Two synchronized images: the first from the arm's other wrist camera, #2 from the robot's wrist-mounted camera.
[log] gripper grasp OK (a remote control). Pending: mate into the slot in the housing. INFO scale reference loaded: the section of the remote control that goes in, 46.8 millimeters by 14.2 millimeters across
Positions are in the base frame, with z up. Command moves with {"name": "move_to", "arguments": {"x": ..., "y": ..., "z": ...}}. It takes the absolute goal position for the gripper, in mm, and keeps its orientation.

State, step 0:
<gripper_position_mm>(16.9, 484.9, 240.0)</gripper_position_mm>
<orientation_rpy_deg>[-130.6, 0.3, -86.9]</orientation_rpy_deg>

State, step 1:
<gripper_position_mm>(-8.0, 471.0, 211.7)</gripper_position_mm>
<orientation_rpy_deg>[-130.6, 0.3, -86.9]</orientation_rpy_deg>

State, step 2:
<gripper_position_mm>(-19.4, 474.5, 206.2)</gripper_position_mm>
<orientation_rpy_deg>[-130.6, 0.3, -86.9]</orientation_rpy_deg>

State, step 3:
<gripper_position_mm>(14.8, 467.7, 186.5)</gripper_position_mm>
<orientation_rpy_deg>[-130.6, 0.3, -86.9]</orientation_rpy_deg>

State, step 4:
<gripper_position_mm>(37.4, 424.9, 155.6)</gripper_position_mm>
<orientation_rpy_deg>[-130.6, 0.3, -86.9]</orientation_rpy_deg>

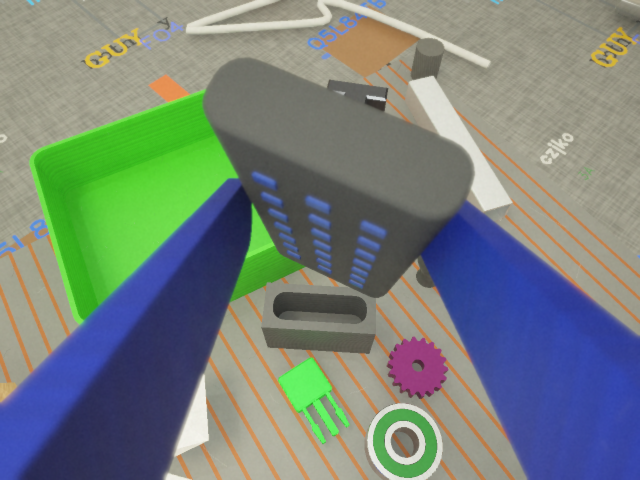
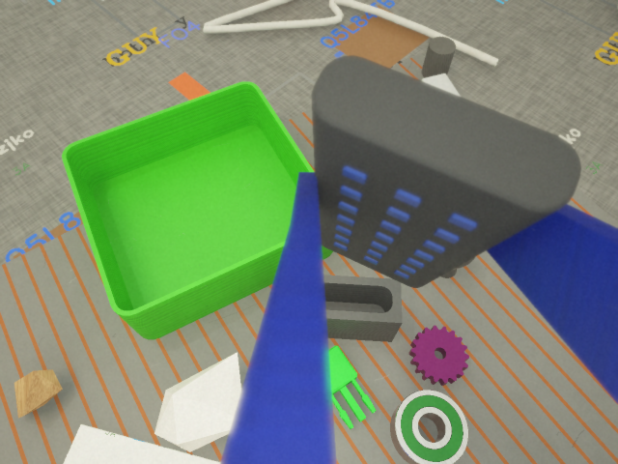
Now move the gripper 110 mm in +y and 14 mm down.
{"name": "move_to", "arguments": {"x": 37.4, "y": 534.9, "z": 141.6}}
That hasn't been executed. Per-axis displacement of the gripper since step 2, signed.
(56.8, -49.6, -50.6)
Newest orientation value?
[-130.6, 0.3, -86.9]
